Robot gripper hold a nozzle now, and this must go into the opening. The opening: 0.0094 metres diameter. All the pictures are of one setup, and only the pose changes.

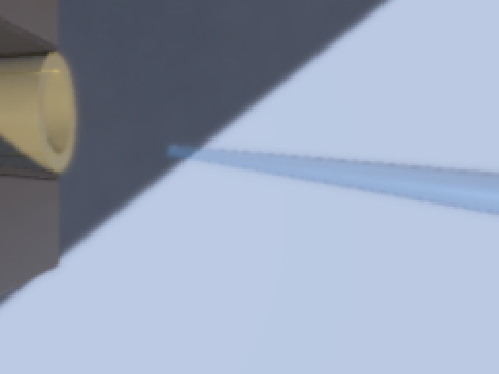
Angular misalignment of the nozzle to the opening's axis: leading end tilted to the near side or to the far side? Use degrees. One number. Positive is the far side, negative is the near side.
-2
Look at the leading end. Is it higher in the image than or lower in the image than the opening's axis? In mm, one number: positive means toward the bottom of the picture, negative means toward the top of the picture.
4.5
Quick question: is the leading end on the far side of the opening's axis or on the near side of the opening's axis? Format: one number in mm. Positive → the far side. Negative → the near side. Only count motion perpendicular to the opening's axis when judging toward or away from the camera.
1.1
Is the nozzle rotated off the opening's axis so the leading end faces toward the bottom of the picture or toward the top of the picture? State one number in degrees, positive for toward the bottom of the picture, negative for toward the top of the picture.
-9
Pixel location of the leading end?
(168,150)

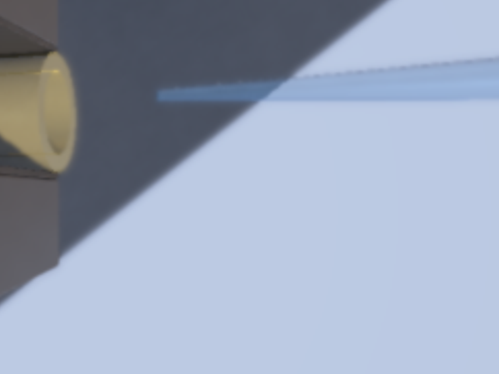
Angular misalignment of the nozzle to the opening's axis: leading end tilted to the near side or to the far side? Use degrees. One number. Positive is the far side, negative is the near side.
0
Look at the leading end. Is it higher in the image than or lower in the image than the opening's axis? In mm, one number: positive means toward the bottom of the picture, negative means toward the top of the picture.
-1.3
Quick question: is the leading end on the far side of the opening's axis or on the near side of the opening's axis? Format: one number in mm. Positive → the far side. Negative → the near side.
-0.3
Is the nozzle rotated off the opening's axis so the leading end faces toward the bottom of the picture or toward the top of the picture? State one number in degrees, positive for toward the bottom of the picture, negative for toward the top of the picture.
0
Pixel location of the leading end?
(157,95)

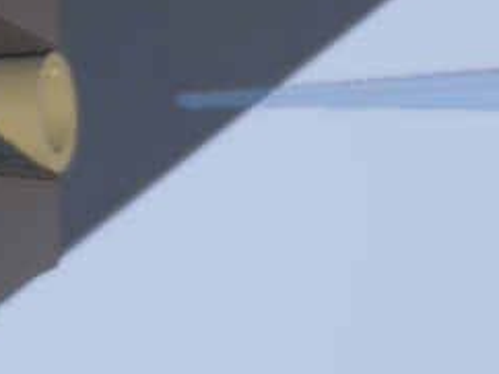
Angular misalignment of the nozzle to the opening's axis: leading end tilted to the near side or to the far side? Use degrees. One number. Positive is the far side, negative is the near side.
4
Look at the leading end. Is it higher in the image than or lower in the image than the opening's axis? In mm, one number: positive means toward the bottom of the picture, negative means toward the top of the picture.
-0.8
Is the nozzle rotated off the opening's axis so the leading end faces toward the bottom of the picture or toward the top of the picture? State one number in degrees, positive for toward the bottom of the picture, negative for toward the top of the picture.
-1
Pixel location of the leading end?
(178,100)

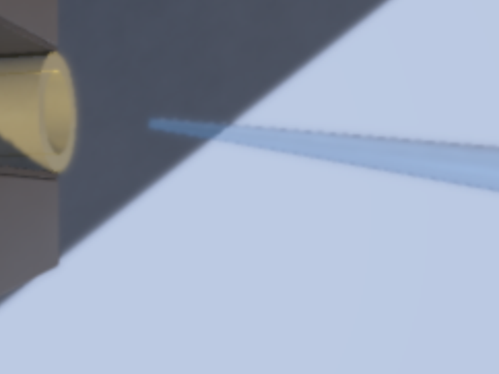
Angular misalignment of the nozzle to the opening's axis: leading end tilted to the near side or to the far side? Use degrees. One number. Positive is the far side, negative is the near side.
2
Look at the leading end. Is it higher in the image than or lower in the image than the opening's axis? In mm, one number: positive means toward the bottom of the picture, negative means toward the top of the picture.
1.5
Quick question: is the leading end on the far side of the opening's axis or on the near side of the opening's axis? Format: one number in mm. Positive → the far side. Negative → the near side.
-2.4
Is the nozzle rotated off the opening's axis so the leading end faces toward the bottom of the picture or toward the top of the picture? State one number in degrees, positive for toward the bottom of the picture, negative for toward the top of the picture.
-9
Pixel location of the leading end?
(150,122)

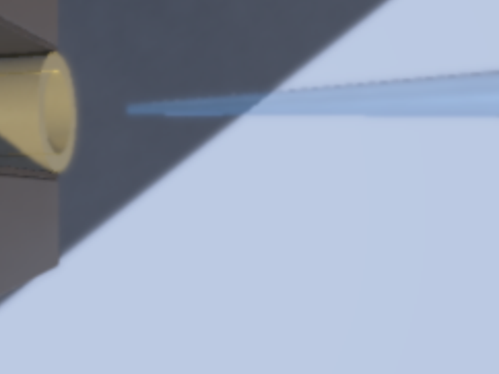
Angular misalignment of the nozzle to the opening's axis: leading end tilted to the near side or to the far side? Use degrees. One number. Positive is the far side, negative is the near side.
0
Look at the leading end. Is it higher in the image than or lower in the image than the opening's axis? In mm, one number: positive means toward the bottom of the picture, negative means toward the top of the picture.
0.0
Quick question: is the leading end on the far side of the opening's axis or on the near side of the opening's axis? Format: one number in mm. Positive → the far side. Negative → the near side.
0.0
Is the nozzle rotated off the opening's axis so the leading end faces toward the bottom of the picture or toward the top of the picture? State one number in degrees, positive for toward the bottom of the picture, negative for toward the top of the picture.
0
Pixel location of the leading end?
(128,109)

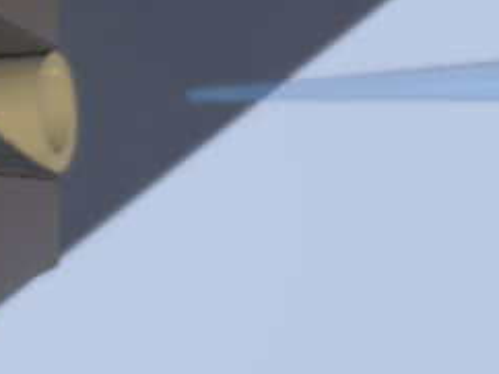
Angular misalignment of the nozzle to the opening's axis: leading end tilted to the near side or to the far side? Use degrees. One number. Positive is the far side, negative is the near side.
0
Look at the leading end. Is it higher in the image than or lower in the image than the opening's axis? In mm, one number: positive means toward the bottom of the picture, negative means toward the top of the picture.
-1.2
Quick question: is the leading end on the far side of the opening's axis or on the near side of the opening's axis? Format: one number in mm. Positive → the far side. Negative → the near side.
-0.3
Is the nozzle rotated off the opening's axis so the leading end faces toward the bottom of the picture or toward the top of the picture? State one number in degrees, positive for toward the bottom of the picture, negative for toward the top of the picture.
0
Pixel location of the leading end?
(188,95)

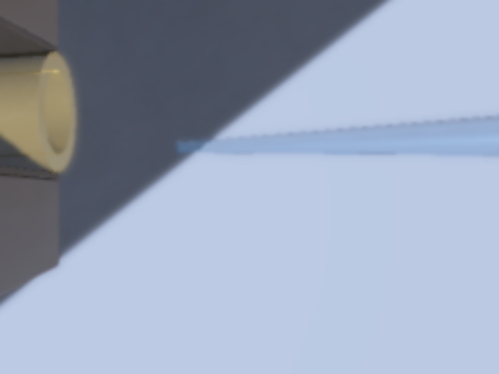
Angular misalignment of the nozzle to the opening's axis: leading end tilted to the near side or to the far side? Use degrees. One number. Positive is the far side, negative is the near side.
-2
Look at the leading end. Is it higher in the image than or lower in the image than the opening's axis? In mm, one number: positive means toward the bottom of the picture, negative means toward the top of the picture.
4.3
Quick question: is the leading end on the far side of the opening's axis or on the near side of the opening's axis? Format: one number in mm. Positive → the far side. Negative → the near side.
1.3
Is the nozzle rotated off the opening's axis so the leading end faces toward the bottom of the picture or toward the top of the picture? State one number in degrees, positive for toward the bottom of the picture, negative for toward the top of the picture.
0
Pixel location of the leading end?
(177,147)

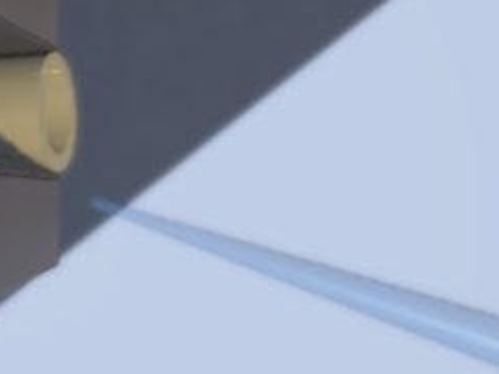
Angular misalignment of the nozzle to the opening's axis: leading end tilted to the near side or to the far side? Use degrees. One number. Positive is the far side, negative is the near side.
-6
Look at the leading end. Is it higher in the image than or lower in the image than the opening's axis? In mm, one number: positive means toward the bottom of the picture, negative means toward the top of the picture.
10.2
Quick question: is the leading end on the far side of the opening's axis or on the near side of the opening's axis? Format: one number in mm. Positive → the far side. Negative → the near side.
7.8
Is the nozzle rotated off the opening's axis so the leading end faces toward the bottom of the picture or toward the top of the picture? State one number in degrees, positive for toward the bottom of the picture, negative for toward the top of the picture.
-20
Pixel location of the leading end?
(92,201)
